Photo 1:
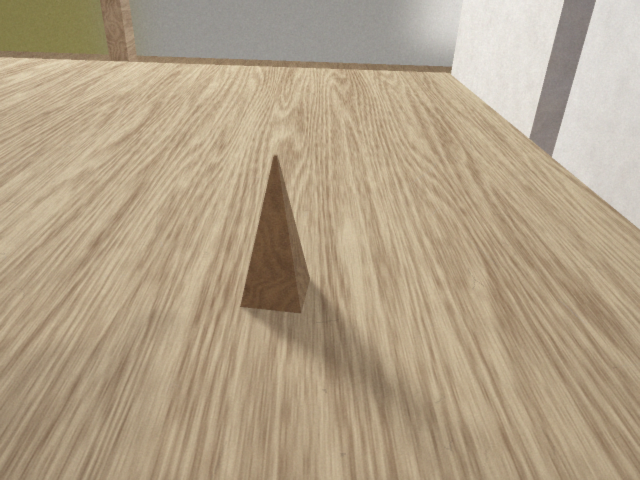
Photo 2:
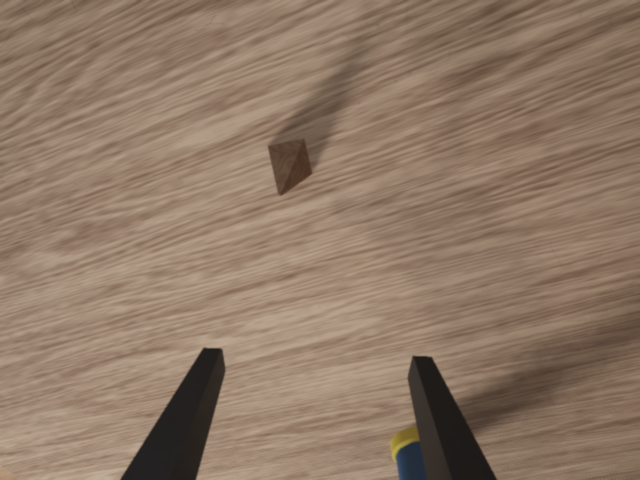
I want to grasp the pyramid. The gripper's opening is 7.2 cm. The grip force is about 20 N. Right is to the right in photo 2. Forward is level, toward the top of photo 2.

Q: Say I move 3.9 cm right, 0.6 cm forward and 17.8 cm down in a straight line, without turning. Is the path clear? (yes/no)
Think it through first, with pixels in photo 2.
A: Path of the gripper's tip: (316, 362) to (370, 182)
Height above the table: 22.7 cm to 5.0 cm
Nothing is in the way.
Answer: yes
